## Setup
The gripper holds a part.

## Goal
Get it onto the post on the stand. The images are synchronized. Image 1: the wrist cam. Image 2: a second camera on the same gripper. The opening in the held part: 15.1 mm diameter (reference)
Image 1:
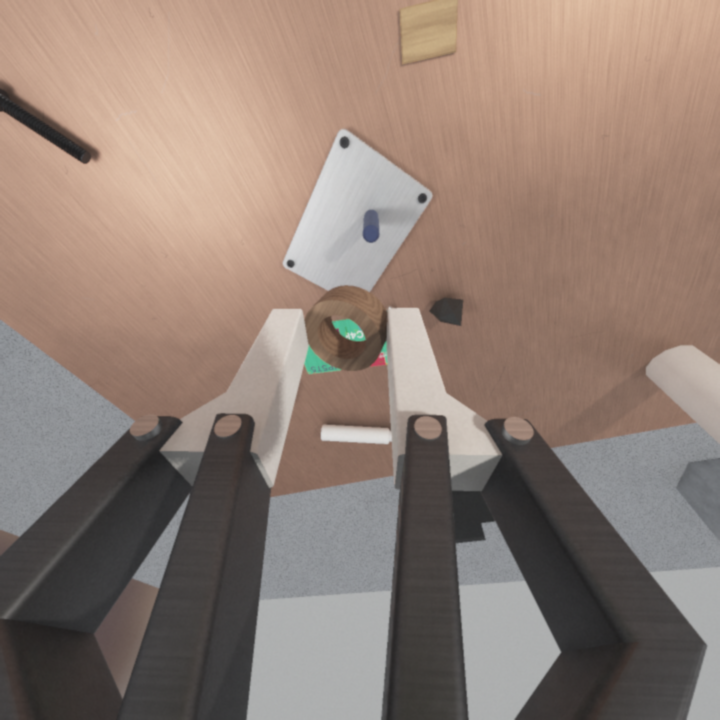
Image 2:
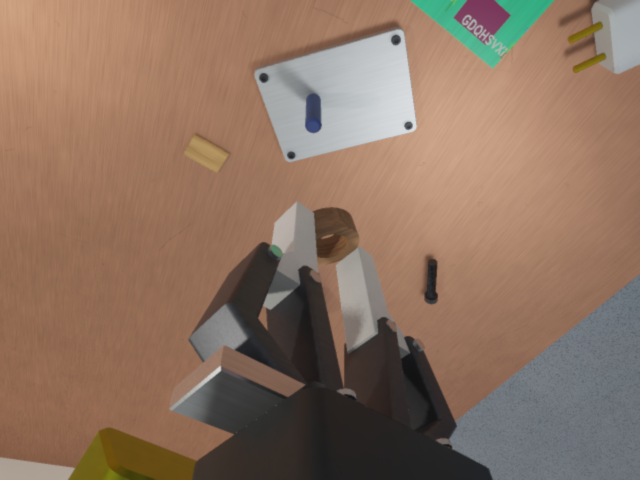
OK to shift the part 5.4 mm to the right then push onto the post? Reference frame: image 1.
Not yet. Tilt the part's rear end 17 deg to the right, pivoting on its leading end. Then make that move, and push it straight on.

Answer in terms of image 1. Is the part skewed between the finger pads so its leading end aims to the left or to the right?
Right

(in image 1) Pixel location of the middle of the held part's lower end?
(353, 321)

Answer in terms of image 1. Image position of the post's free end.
(371, 234)

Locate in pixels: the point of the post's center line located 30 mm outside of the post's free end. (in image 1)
(370, 254)

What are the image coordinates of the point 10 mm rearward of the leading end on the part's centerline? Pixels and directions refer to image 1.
(341, 337)

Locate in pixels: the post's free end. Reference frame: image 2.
(313, 126)

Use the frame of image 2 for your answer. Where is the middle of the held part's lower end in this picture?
(324, 227)

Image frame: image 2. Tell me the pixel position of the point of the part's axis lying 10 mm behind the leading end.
(329, 246)

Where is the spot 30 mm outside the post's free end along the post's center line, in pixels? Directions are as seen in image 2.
(313, 152)

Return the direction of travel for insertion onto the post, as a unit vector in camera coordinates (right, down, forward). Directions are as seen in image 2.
[-0.01, -0.64, 0.77]

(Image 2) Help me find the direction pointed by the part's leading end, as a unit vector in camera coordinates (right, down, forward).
[-0.22, -0.77, 0.59]

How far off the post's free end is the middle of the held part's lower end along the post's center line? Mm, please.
87.8 mm

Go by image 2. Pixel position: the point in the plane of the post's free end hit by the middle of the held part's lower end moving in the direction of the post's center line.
(321, 131)

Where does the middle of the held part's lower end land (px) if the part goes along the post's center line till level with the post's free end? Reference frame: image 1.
(361, 236)

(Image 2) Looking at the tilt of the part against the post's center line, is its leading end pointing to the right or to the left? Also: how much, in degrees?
12 deg left

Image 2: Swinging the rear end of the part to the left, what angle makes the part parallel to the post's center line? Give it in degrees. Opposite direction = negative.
12
